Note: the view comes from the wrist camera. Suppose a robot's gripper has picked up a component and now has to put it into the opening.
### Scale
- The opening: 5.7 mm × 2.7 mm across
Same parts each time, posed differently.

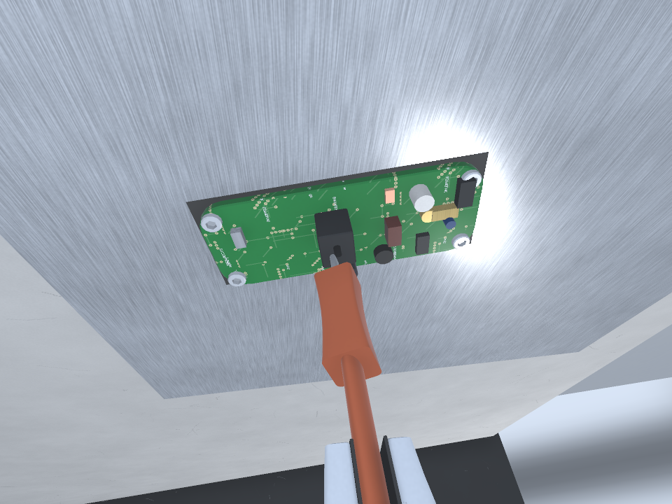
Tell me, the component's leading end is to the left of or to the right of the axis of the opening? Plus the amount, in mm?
Left, 1.7 mm
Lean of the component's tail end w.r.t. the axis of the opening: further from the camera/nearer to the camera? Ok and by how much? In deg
Nearer, 7°
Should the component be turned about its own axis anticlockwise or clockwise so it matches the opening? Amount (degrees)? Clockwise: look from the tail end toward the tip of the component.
Clockwise, 13°
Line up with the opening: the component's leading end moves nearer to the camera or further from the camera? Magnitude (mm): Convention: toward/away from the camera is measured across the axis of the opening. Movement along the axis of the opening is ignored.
Nearer, 2.8 mm
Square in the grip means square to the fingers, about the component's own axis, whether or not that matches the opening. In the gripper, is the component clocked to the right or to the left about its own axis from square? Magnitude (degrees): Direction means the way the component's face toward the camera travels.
Left, 22°
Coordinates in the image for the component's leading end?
(333, 258)
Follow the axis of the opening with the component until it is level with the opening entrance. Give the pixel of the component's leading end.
(333, 257)
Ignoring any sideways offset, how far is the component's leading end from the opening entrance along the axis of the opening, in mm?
0.4 mm

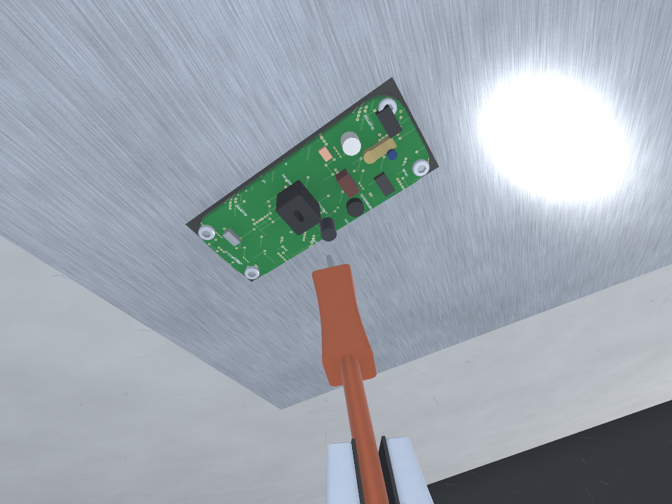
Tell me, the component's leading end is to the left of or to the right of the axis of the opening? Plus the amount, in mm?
Right, 9.8 mm
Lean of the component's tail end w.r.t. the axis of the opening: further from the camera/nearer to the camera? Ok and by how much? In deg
0°
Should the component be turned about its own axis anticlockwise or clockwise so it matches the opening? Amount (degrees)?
Anticlockwise, 23°
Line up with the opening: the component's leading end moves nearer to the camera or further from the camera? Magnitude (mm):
Nearer, 3.0 mm
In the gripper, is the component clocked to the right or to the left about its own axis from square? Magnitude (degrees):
Left, 12°
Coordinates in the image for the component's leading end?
(329, 259)
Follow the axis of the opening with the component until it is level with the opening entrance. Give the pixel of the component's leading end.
(324, 220)
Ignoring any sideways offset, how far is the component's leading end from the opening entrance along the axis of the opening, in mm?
25.3 mm

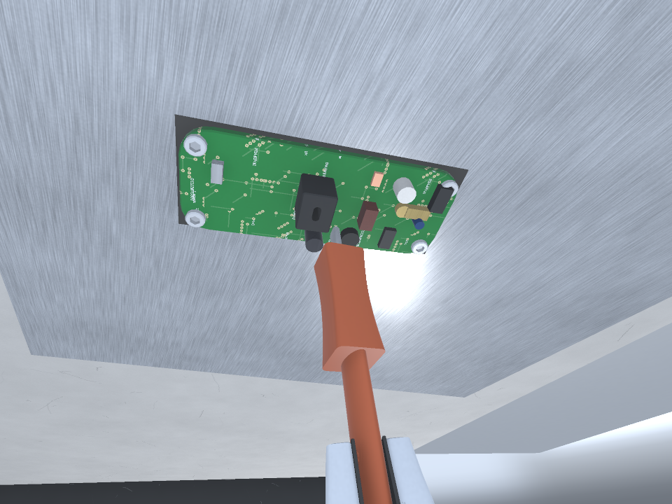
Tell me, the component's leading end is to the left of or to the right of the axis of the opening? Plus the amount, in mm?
Right, 5.1 mm
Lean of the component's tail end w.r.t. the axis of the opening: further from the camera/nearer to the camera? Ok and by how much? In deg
Further, 7°
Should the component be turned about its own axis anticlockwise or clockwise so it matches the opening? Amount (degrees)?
Anticlockwise, 5°
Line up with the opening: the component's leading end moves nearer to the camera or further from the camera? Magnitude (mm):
Nearer, 0.8 mm
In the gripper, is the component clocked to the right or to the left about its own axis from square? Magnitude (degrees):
Right, 17°
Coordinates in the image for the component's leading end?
(334, 230)
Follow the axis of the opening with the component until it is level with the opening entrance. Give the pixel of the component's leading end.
(331, 214)
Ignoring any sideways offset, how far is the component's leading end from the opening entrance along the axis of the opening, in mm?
9.4 mm

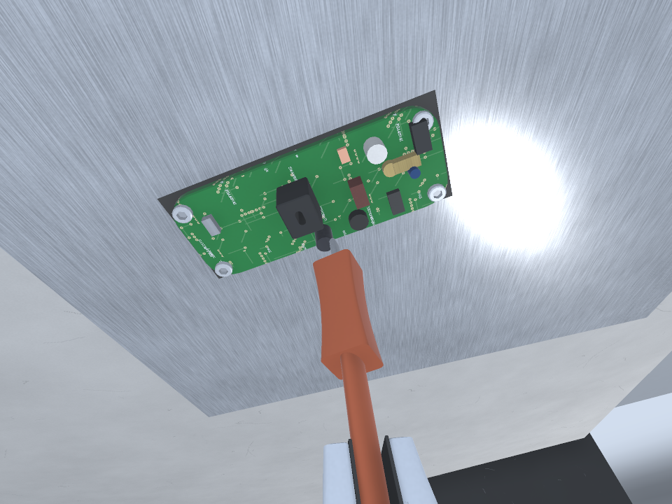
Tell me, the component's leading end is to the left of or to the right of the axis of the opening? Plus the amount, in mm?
Right, 10.1 mm
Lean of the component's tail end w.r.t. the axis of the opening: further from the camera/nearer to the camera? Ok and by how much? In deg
Further, 5°
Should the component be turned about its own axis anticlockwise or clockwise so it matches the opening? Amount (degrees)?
Clockwise, 6°
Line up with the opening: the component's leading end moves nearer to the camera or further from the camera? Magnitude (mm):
Nearer, 5.1 mm
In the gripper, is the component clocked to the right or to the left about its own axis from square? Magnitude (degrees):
Left, 28°
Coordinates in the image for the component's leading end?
(334, 242)
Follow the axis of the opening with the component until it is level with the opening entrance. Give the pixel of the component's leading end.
(331, 226)
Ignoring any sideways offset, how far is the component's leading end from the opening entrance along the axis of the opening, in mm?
9.4 mm

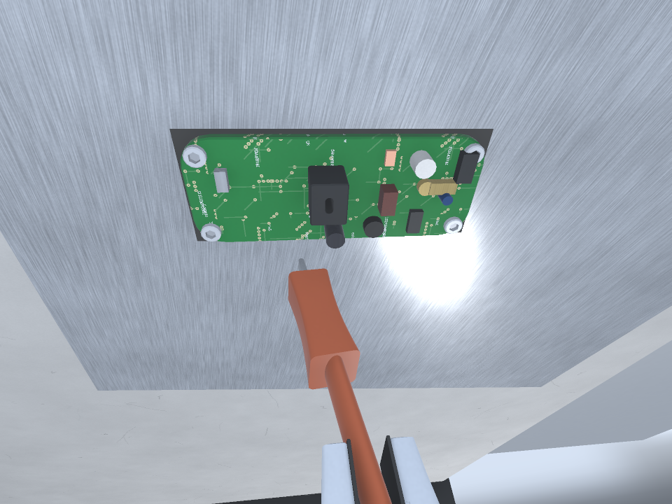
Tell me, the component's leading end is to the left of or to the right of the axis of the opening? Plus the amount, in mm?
Left, 11.2 mm
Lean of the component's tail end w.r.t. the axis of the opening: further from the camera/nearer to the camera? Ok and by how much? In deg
Nearer, 2°
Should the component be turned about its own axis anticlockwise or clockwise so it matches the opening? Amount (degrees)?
Anticlockwise, 3°
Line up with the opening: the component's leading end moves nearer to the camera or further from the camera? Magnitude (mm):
Nearer, 19.9 mm
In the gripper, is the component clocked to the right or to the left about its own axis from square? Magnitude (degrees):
Right, 3°
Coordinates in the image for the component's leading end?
(300, 263)
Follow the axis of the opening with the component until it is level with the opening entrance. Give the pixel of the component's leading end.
(300, 258)
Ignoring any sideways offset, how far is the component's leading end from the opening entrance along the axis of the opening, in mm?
2.7 mm

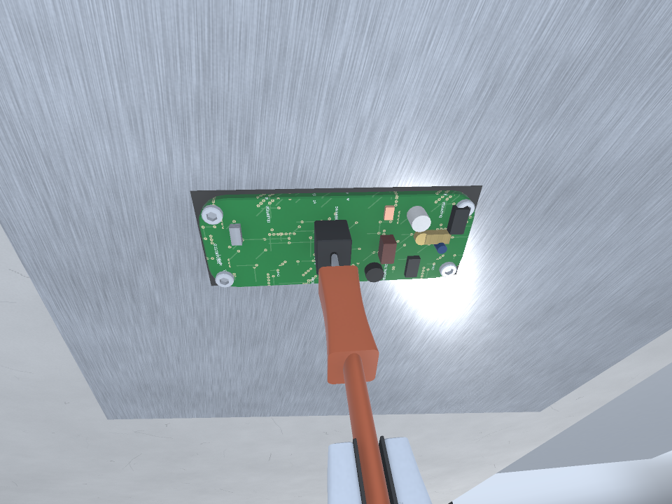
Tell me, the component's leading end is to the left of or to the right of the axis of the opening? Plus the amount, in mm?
0.0 mm
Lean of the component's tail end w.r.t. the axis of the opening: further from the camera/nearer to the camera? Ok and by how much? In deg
0°
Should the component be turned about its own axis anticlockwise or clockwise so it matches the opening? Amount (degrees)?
0°
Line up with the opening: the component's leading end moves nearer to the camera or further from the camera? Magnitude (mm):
0.0 mm
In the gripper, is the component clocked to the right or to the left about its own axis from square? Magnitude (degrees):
0°
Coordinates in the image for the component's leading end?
(334, 258)
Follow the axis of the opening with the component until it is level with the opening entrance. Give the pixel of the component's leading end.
(333, 258)
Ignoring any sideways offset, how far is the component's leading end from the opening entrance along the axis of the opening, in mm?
0.2 mm

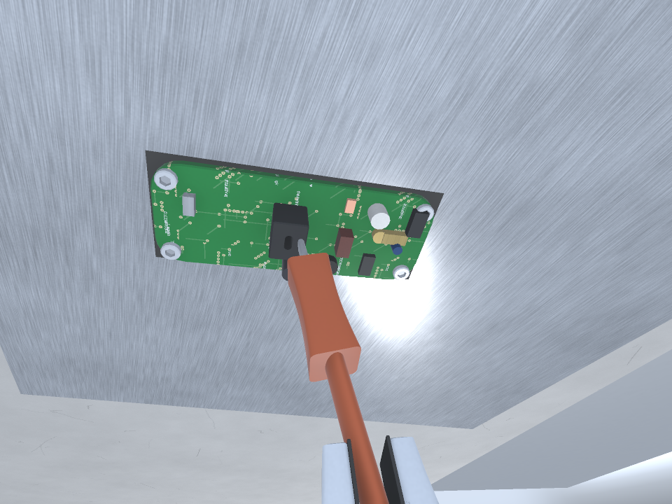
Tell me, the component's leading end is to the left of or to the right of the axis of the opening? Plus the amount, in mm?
Right, 4.0 mm
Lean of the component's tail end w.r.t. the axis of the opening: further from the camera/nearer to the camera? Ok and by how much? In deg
Further, 7°
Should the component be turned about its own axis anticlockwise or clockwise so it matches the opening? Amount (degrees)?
Clockwise, 9°
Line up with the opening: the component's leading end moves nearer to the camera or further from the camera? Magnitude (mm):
Further, 2.2 mm
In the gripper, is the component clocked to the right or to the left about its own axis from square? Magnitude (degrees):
Right, 1°
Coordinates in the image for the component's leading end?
(300, 243)
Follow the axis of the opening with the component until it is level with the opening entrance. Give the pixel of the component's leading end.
(300, 237)
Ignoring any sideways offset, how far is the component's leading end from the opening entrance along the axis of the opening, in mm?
3.8 mm

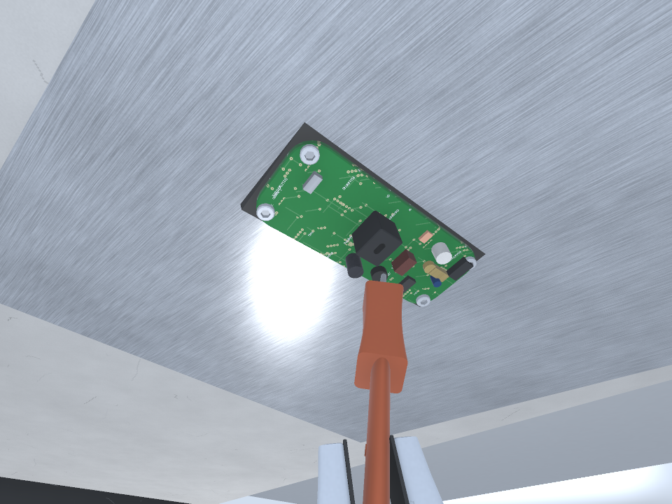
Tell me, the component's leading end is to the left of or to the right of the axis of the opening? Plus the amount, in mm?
Left, 1.8 mm
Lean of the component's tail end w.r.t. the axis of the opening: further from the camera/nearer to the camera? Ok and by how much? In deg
Nearer, 14°
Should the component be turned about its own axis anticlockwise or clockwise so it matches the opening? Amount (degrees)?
Clockwise, 35°
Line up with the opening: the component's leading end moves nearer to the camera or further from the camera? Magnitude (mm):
Nearer, 1.1 mm
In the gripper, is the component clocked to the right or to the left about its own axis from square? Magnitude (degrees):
Right, 2°
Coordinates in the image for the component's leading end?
(383, 278)
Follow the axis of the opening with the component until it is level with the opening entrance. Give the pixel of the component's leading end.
(375, 252)
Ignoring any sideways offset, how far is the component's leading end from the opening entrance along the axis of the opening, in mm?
15.0 mm
